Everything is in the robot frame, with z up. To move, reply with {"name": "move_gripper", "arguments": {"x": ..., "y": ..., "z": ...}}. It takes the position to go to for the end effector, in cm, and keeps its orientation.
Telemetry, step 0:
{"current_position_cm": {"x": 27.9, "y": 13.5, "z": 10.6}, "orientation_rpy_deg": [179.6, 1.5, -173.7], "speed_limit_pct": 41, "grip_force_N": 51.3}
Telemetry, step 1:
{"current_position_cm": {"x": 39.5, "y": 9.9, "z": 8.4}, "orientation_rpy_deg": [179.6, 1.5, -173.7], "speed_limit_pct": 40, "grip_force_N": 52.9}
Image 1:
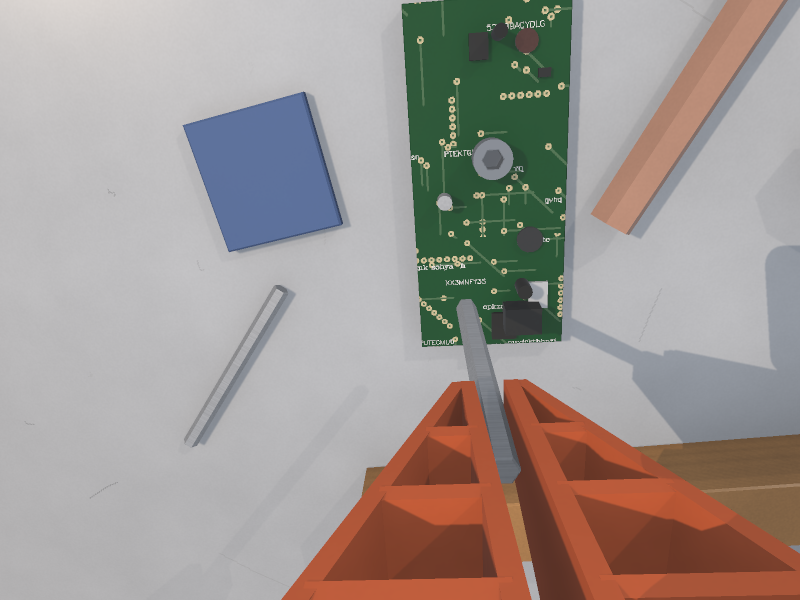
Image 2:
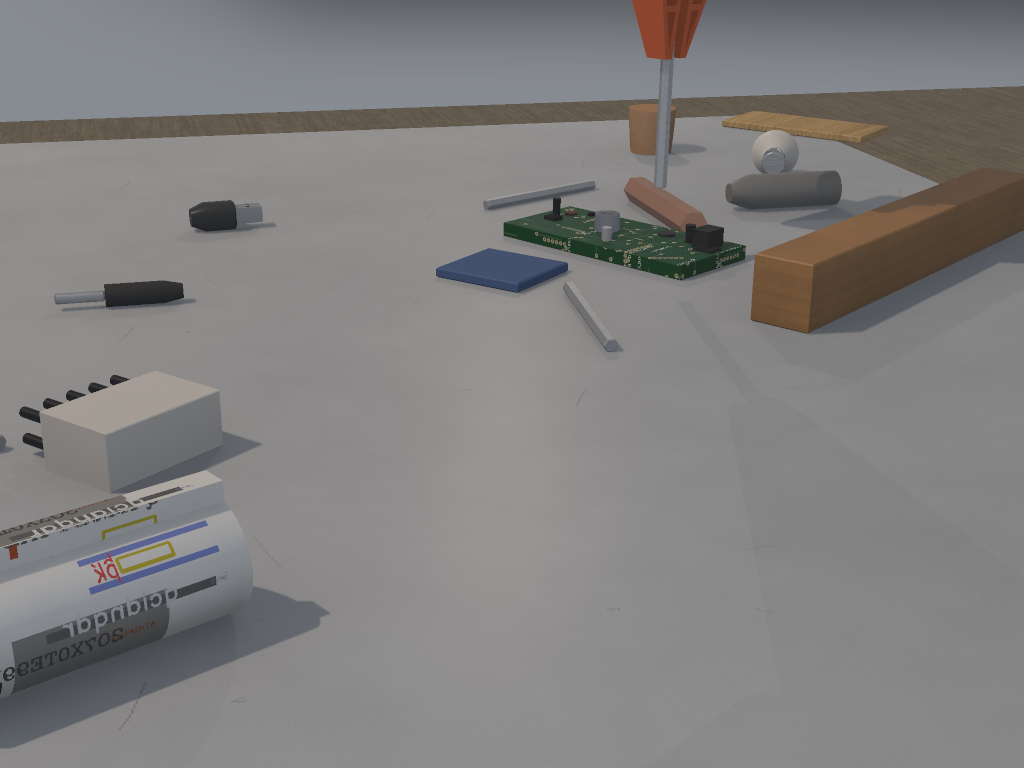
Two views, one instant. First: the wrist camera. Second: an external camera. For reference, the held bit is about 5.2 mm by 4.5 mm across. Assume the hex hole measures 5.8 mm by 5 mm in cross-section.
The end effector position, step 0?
{"x": 27.9, "y": 13.5, "z": 10.6}
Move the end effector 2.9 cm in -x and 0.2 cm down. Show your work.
Now at {"x": 39.5, "y": 9.9, "z": 8.4}
Move by {"x": -2.9, "y": 0.0, "z": -0.2}
x: 39.5 - 2.9 = 36.6
y: 9.9 + 0.0 = 9.9
z: 8.4 - 0.2 = 8.2
Answer: {"name": "move_gripper", "arguments": {"x": 36.6, "y": 9.9, "z": 8.2}}
